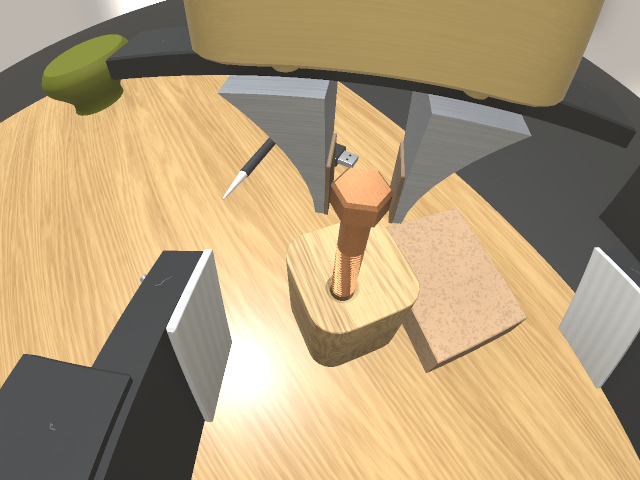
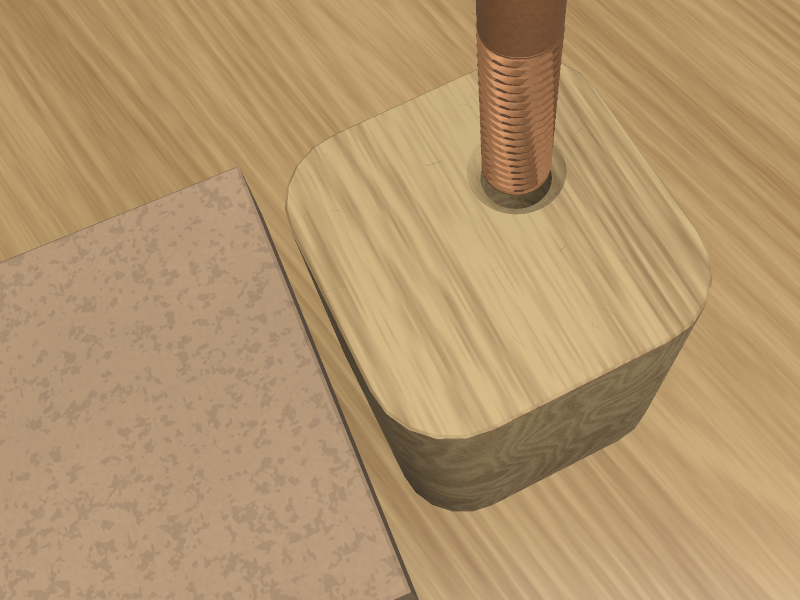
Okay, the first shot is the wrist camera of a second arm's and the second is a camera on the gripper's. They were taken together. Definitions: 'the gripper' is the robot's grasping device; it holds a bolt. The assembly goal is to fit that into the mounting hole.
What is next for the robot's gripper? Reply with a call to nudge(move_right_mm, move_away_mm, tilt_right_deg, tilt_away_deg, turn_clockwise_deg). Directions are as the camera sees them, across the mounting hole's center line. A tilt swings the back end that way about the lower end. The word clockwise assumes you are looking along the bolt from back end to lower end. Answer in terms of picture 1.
nudge(-0.1, 0.0, -1, 0, 0)
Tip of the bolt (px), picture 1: [343, 286]
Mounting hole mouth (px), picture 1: [342, 287]
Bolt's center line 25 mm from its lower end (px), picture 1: [349, 253]
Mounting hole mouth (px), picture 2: [516, 170]
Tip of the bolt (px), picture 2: [516, 166]
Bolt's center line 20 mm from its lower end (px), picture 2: [518, 79]
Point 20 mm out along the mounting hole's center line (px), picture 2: [520, 85]
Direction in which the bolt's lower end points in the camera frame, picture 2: [0.10, 0.39, 0.91]
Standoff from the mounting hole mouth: 1.1 mm
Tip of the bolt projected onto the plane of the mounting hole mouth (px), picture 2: [515, 170]
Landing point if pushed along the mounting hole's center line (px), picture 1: [342, 287]
